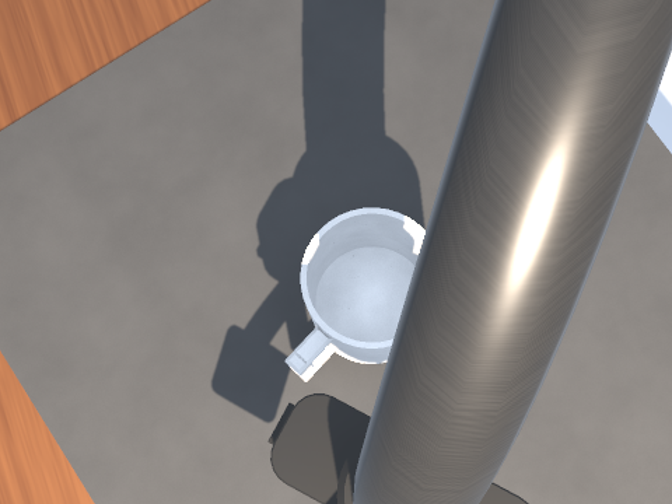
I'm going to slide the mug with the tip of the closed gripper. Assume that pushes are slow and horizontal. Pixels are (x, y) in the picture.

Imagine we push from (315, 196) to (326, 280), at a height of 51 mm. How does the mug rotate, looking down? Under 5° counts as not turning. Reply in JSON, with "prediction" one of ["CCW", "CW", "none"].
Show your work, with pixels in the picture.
In the picture, it goes mostly down.
The center of mass is at (365, 299).
The push's line passes left of the center of mass.
Pushing down, left of the center of mass, turns it counterclockwise.
Answer: {"prediction": "CCW"}
